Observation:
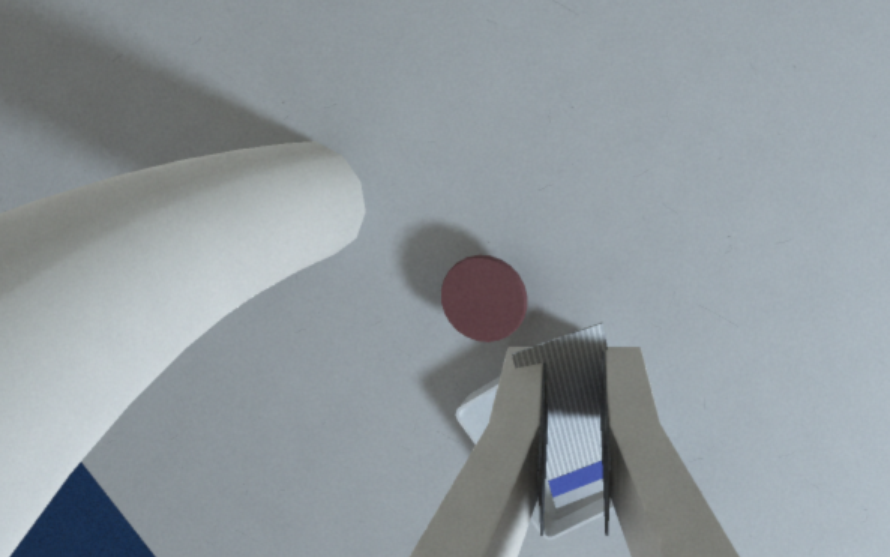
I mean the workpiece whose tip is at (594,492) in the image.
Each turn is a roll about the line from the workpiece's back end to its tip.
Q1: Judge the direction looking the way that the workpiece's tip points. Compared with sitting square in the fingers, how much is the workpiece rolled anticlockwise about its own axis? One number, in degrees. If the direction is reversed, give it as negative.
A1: 19.1
